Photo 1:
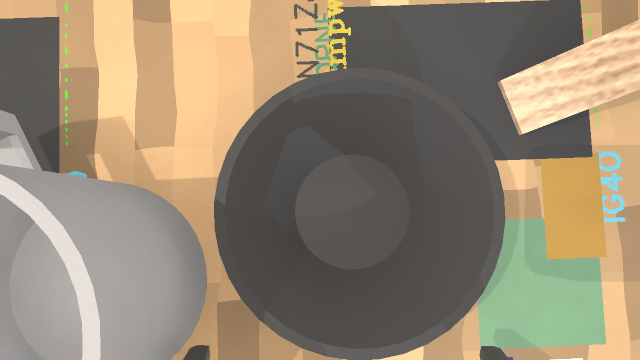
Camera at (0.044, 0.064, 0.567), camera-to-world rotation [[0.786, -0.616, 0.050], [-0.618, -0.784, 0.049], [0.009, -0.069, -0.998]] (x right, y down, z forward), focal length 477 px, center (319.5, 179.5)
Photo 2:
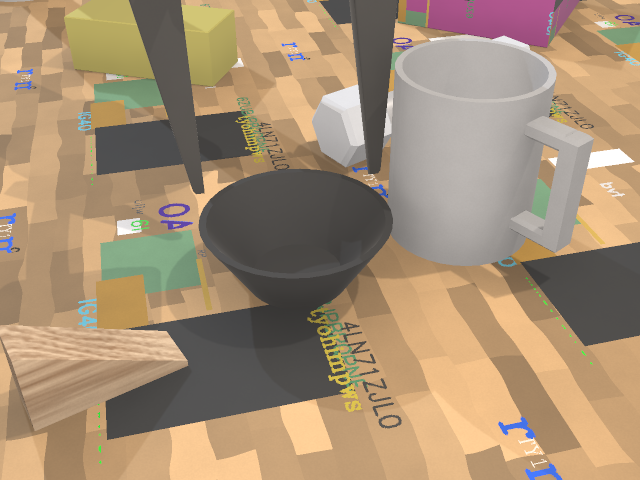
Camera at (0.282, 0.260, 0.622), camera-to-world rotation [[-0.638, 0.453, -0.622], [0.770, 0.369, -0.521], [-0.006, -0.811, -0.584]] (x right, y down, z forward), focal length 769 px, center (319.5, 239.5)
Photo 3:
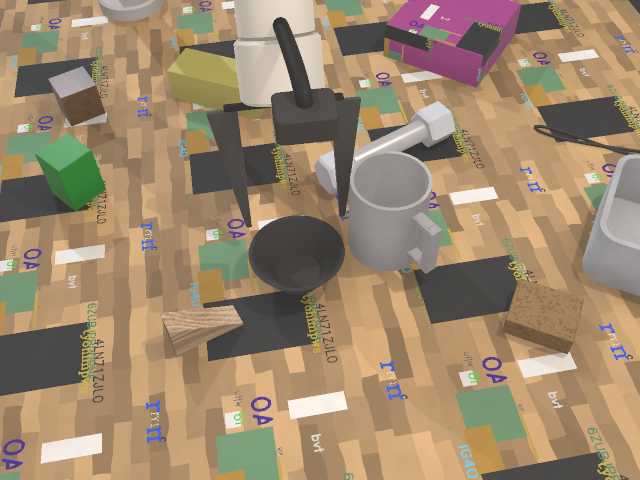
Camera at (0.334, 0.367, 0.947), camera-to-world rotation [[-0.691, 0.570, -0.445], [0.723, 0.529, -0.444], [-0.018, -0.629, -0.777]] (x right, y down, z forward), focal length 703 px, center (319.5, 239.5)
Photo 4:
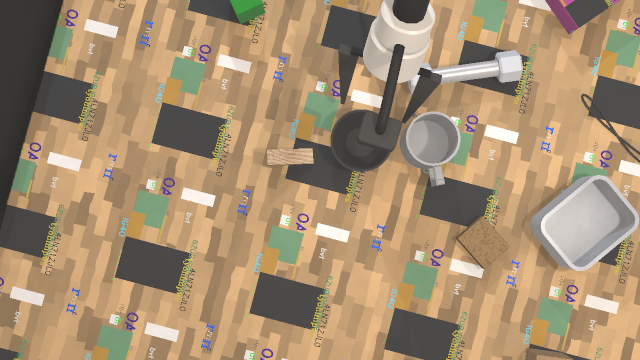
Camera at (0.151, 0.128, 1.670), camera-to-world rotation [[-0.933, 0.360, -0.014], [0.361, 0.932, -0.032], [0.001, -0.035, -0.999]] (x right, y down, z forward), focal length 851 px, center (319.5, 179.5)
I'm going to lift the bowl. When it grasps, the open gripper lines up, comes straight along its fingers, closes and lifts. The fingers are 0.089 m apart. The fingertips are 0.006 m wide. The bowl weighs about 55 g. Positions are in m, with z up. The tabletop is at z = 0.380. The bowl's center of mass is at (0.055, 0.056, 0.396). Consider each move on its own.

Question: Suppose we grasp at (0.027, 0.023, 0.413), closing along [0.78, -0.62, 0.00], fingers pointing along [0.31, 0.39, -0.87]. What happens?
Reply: It slips out as the fingers close.

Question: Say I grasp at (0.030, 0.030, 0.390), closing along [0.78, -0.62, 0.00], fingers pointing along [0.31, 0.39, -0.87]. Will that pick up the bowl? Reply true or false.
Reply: false

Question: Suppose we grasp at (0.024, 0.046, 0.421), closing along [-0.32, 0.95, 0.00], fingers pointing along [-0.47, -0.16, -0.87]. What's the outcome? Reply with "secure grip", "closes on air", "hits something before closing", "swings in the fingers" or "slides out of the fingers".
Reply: closes on air

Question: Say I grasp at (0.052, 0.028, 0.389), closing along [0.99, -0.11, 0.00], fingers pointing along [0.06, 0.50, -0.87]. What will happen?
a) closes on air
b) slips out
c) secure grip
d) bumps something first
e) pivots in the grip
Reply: b

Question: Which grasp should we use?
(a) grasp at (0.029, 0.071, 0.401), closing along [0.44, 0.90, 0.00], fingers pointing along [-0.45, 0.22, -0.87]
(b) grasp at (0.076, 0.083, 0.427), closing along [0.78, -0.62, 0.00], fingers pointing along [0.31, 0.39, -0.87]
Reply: (a)
